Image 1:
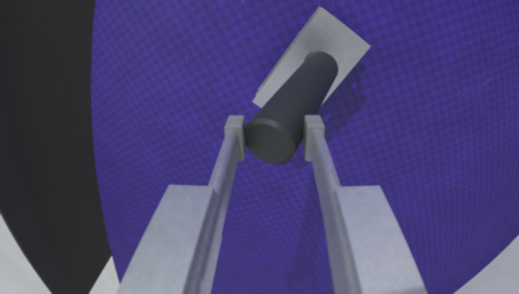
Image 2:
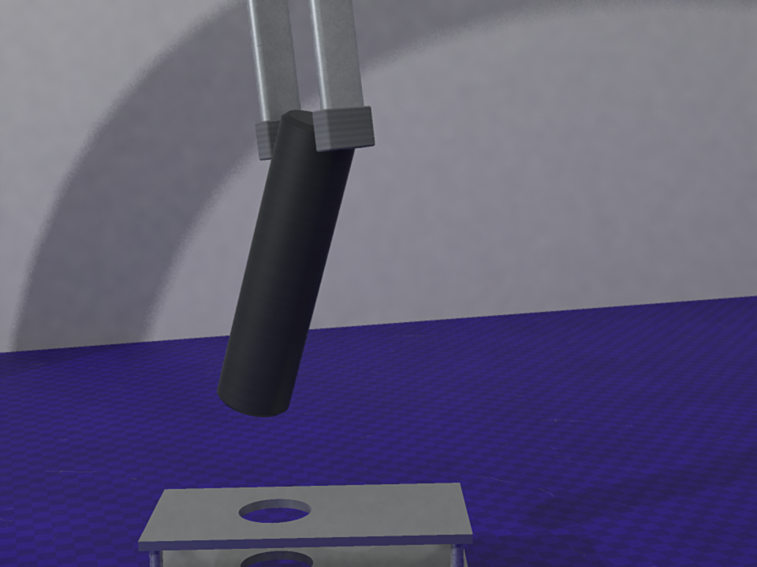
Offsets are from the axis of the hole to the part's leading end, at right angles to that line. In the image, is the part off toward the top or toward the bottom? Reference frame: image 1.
Top
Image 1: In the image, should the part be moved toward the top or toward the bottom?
Bottom
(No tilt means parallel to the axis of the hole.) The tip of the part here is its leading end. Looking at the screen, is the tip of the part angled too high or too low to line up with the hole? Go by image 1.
Too high
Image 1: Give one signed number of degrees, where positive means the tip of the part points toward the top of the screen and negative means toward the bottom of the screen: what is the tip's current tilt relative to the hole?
7
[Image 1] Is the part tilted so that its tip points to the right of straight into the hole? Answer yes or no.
yes
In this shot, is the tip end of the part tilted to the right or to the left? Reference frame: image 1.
It's tilted to the right.
